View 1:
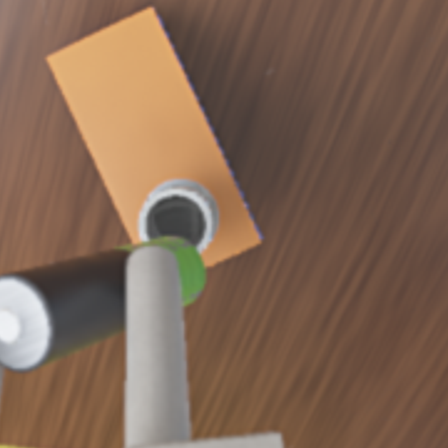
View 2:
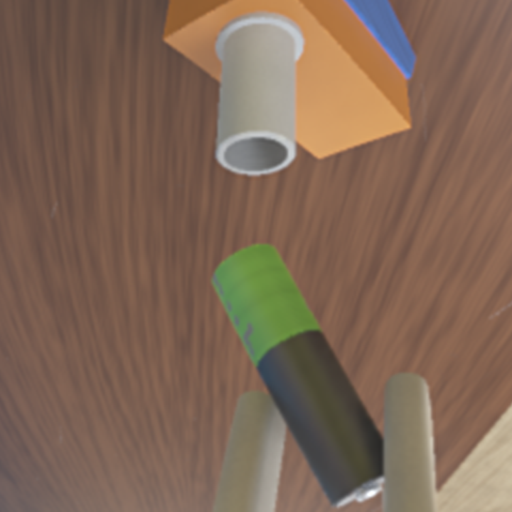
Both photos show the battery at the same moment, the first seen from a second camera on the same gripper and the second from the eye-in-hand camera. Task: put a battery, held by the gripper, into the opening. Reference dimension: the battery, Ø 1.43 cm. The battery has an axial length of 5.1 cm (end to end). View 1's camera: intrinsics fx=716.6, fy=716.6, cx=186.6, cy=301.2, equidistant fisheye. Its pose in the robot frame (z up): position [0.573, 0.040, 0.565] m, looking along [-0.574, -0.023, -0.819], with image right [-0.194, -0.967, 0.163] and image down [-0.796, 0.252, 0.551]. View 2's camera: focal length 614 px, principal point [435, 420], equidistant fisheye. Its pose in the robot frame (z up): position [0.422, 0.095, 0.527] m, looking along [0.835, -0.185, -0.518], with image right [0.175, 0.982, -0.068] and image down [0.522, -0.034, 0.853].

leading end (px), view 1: [174, 271]
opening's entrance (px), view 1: [175, 225]
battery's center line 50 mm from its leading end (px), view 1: [12, 324]
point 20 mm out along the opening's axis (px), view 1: [171, 231]
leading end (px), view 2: [244, 266]
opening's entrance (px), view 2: [256, 155]
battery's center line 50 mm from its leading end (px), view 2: [367, 488]
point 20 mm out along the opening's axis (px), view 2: [255, 233]
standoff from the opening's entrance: 30.4 mm
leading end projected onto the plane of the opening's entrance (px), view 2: [245, 138]
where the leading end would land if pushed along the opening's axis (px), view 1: [179, 255]
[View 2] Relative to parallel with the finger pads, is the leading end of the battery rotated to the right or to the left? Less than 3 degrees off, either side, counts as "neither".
left
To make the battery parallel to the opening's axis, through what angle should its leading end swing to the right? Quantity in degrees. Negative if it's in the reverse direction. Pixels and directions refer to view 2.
23.7
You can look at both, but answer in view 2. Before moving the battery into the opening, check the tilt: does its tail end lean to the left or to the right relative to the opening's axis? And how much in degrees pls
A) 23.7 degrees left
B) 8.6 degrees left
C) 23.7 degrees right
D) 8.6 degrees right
C
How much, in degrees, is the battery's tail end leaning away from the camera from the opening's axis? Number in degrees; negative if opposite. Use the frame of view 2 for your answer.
-7.8
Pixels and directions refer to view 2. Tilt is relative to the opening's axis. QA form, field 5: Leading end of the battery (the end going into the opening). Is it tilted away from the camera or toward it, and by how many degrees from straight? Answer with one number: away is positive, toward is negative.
7.8°
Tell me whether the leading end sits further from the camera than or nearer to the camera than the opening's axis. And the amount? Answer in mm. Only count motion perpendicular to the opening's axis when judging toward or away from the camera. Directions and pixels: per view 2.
nearer, 6.9 mm
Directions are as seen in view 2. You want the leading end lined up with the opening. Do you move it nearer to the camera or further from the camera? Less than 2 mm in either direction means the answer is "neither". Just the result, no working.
further
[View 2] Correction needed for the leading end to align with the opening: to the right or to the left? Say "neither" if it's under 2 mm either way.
right
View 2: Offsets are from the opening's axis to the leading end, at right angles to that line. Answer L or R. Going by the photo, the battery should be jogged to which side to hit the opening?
R
